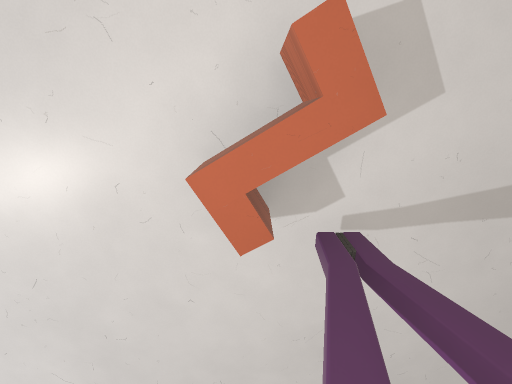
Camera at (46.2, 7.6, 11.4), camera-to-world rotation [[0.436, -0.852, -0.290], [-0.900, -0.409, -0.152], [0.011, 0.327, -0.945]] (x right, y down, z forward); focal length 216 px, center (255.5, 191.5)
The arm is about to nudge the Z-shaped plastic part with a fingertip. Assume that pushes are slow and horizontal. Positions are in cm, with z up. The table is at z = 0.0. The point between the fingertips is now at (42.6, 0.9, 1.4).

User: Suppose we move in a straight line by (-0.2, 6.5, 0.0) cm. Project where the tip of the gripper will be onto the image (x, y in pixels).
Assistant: (223, 192)

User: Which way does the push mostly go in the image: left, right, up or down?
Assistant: left

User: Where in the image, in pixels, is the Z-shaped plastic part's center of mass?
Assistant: (276, 143)

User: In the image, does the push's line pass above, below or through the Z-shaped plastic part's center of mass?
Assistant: Below it

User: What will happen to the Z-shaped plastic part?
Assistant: It slides, and turns clockwise by about 35° (seen from above).

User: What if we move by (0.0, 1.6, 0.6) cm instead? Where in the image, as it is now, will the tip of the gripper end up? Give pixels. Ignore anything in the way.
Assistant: (315, 234)

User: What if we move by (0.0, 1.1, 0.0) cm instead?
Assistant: (320, 232)

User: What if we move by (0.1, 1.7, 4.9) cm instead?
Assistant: (351, 301)

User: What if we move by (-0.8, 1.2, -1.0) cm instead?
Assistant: (305, 233)

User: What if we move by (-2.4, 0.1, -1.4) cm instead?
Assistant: (306, 258)

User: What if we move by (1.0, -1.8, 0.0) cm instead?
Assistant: (376, 236)
